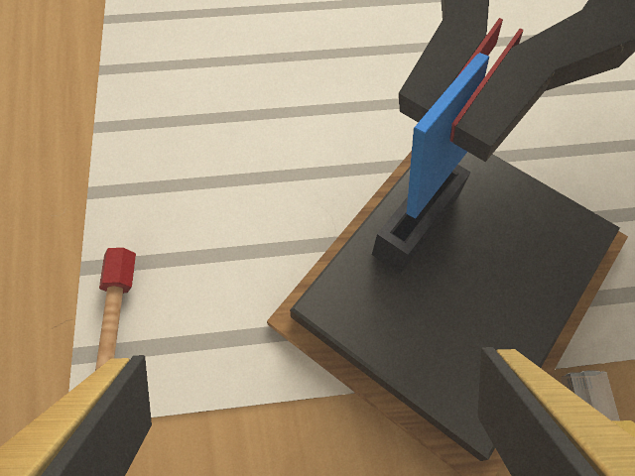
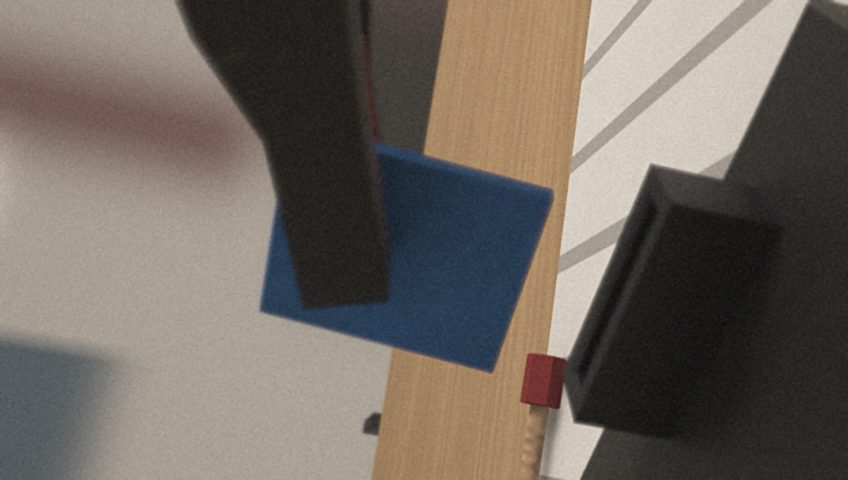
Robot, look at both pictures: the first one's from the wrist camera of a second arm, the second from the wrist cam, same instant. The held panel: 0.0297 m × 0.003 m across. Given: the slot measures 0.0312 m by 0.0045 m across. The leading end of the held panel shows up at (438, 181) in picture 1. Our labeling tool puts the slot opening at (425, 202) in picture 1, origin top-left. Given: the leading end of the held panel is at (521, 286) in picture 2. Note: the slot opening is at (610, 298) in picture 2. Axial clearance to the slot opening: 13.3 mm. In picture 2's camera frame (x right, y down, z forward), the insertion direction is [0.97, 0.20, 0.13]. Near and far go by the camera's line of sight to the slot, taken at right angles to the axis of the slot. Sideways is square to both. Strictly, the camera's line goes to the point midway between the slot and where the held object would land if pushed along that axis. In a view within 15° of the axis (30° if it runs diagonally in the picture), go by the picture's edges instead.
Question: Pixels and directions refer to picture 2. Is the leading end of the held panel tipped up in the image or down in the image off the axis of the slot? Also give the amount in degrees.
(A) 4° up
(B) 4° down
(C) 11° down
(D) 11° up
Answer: B
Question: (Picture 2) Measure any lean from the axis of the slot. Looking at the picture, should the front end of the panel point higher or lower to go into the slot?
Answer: higher
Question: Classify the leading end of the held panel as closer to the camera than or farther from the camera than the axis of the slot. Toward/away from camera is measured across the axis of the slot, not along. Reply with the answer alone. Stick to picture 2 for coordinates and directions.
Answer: closer
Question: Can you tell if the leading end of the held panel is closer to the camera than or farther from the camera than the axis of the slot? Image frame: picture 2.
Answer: closer
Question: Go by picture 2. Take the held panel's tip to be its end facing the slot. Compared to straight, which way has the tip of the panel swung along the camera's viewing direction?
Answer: Toward the camera
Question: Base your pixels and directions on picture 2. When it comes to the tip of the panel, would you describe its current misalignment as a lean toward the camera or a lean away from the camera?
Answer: Toward
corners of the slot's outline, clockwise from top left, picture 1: (444, 166), (456, 173), (404, 240), (392, 232)
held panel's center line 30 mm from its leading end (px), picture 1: (450, 107)
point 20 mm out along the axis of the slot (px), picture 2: (475, 271)
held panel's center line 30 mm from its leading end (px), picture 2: (313, 231)
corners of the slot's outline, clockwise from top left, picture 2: (647, 196), (655, 212), (577, 390), (572, 370)
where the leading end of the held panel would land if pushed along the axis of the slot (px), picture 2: (612, 304)
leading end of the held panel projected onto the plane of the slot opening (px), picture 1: (428, 204)
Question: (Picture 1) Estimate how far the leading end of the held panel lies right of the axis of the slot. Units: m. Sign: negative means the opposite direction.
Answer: 0.0012
